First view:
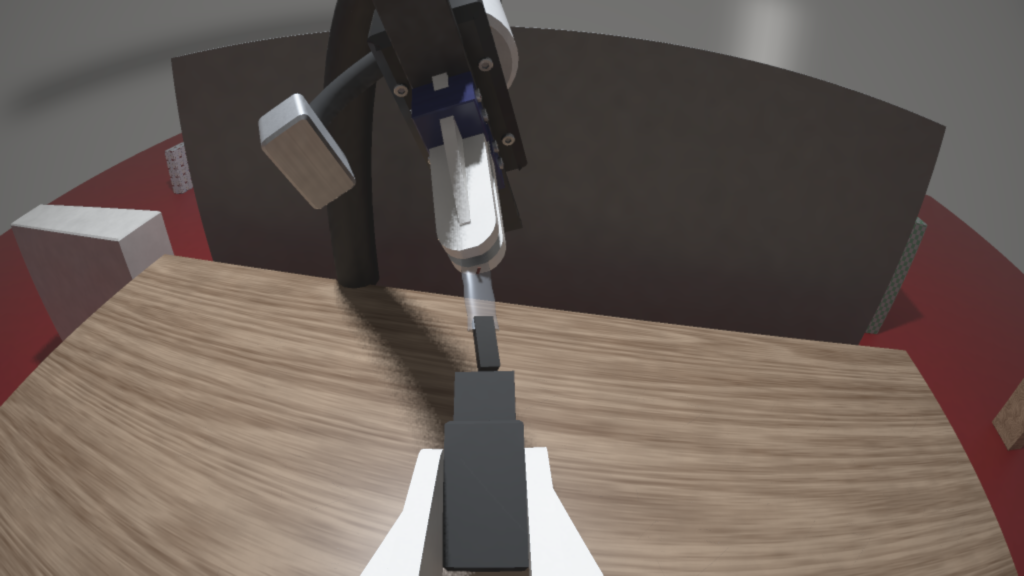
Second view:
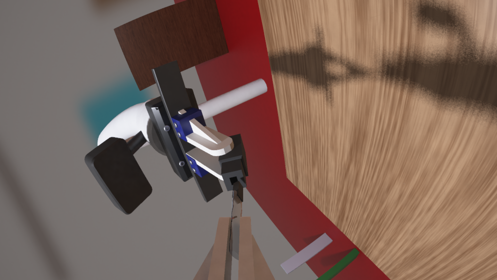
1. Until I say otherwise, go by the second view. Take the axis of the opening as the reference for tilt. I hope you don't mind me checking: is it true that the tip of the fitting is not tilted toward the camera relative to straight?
Yes
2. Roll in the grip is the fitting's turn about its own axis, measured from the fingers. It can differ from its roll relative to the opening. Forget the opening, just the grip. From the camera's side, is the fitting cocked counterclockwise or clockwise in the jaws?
counterclockwise
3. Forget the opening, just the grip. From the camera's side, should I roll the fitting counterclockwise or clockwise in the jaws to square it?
clockwise
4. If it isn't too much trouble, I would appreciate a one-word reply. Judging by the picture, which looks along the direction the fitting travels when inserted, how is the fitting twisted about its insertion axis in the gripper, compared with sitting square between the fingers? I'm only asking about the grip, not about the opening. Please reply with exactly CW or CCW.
CCW
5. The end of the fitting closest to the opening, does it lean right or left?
It leans right.
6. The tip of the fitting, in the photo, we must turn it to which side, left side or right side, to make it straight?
left
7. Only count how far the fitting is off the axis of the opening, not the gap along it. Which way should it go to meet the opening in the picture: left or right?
Left
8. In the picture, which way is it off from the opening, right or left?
right
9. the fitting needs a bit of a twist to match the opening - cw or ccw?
cw
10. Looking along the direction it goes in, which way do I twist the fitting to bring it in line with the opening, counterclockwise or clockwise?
Twist it 15.6° clockwise.
